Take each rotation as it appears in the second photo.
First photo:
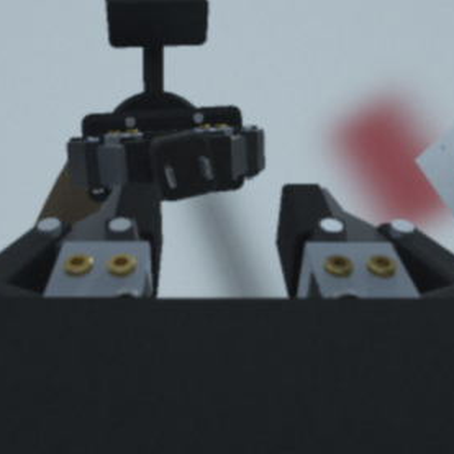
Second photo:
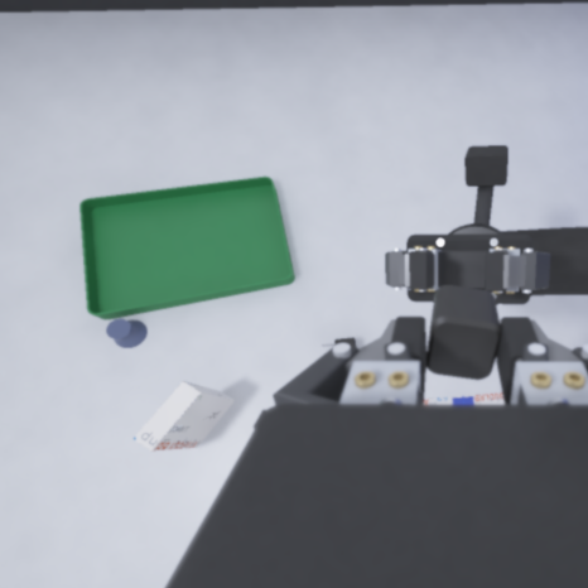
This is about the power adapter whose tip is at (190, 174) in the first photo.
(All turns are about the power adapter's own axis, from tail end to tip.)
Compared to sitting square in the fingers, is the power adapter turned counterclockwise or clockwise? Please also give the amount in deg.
Clockwise, 8°
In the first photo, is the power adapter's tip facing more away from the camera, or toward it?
Toward
